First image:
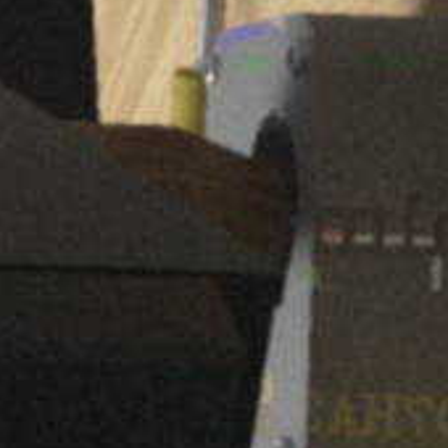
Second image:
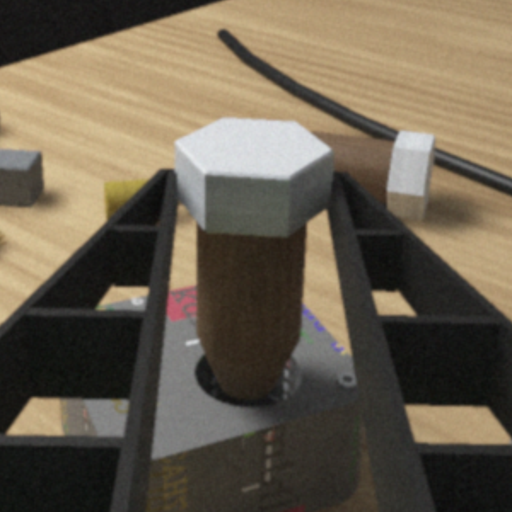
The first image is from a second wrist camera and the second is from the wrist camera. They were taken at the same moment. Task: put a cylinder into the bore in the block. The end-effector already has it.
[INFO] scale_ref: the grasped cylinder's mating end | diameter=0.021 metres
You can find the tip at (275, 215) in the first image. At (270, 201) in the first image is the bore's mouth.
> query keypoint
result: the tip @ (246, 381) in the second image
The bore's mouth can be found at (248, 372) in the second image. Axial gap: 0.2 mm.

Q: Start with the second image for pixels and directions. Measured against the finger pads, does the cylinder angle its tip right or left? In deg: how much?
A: 0.0°
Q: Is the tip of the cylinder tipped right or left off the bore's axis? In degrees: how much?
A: 0.0°
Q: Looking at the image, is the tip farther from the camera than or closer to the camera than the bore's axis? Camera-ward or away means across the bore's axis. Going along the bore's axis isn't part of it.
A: closer
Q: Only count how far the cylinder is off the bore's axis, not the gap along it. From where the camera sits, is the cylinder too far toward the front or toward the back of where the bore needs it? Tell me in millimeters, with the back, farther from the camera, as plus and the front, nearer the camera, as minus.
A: -3.2 mm
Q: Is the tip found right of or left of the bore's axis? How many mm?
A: 0.2 mm left
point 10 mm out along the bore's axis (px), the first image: (189, 198)
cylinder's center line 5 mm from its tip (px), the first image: (234, 213)
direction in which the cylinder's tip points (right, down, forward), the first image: [1.00, 0.04, 0.00]
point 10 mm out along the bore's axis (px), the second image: (249, 332)
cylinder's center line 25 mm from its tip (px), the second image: (250, 277)
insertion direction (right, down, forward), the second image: [-0.01, 0.92, 0.39]
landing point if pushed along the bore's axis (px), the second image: (246, 382)
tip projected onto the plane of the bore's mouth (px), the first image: (277, 215)
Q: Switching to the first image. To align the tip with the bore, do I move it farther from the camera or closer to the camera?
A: farther
